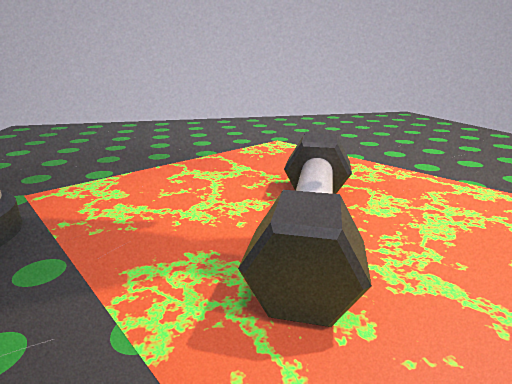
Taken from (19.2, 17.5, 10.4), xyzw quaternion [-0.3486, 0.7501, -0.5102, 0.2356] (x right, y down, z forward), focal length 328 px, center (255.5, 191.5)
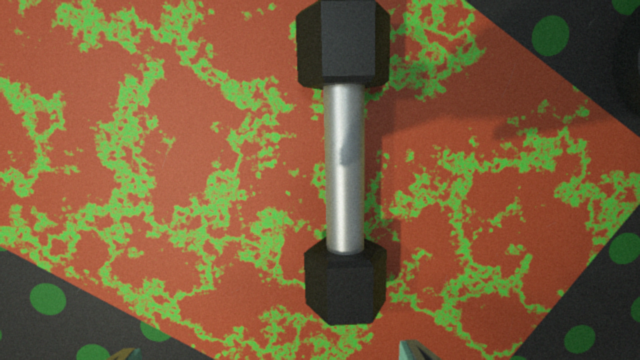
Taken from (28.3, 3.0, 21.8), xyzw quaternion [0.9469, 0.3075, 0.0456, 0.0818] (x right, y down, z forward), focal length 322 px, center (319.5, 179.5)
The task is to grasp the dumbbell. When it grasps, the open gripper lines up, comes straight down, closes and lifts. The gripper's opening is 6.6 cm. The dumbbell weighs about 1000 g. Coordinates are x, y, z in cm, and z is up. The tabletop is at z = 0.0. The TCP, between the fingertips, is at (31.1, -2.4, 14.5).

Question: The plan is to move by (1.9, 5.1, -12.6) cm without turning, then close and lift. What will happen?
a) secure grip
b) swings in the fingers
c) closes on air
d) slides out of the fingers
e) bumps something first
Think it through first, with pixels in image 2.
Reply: Open fingertips: (312, 169) and (416, 167)
Their height above the table: 1.8 cm
Way in: clear.
The fingers overlap it by 1.7 cm from their tips.
Width at the pads: 2.3 cm
Once gripped, the pads press on it head-on.
Weight: about 1000 g
Center of mass: (344, 170), 0.0 cm horizontally from the middle of where it's gripped
The pads can hold that.
Answer: a
